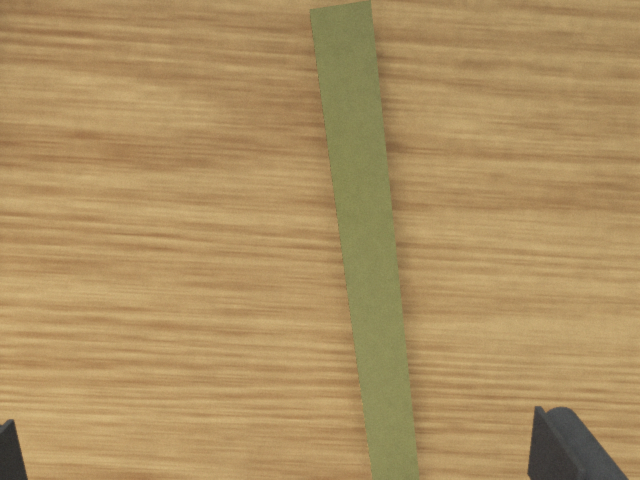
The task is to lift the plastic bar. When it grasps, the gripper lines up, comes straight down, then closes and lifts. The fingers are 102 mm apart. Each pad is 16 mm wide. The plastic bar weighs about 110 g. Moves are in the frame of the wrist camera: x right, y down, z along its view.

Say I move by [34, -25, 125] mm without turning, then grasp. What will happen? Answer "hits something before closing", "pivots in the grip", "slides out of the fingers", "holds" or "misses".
holds

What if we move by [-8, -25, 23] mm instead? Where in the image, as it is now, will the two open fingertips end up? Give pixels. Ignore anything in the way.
[45, 312] and [459, 302]
